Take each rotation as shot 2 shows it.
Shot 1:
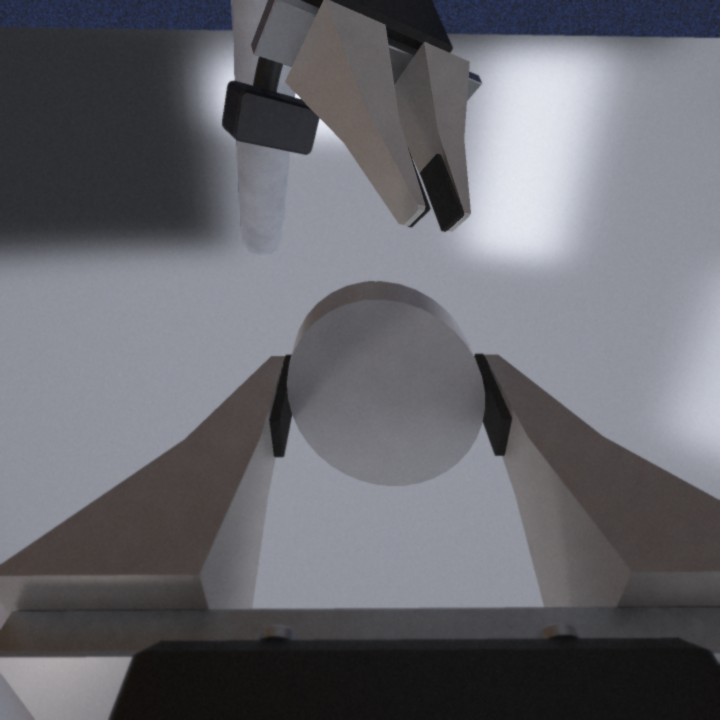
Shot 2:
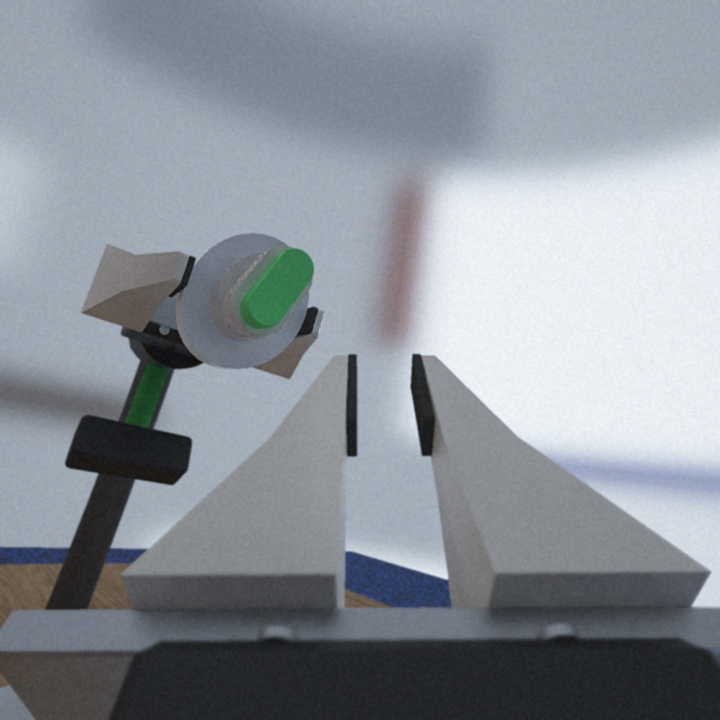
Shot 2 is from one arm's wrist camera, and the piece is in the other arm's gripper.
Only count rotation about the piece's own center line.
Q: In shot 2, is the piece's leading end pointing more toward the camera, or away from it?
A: Toward
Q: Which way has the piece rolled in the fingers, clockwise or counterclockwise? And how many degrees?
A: 20 degrees clockwise
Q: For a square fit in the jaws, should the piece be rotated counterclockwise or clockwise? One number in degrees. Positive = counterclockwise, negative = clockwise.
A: 20
